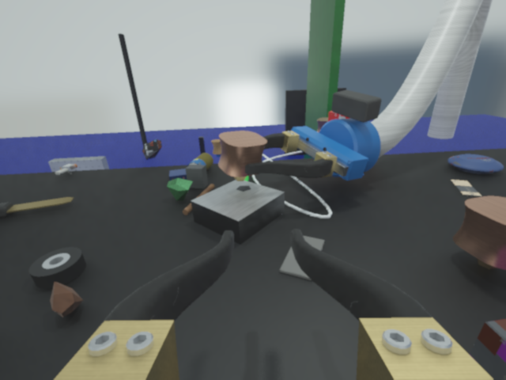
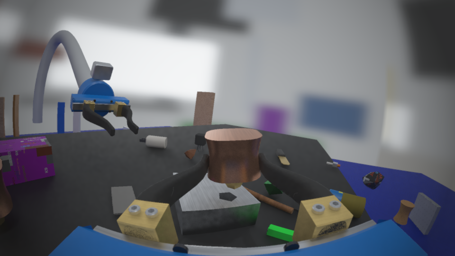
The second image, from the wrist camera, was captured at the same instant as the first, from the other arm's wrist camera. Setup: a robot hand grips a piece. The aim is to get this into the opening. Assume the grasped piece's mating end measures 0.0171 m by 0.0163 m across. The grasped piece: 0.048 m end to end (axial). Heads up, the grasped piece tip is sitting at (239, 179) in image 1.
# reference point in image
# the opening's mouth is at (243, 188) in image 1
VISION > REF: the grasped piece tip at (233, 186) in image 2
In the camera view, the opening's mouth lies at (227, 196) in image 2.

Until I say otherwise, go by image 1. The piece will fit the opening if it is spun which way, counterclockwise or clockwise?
counterclockwise

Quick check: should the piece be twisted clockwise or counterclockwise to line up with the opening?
counterclockwise

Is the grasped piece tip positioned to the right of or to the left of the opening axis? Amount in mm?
4 mm left

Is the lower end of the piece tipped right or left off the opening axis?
left

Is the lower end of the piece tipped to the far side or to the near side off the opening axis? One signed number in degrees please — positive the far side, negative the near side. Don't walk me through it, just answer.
7

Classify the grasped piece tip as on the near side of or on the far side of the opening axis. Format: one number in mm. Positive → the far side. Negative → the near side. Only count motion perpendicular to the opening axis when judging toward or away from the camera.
3

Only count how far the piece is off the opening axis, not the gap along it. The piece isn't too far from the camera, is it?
Yes, it is.
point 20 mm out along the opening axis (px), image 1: (242, 171)
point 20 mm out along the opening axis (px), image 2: (230, 176)
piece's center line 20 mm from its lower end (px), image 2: (233, 165)
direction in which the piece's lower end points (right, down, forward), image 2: [0.03, 0.98, 0.18]
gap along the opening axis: 10 mm
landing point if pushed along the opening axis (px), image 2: (232, 195)
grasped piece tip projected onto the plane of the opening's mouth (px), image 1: (240, 187)

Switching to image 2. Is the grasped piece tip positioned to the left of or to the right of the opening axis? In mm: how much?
4 mm right

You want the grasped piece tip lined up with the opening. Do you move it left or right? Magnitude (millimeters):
4 mm left
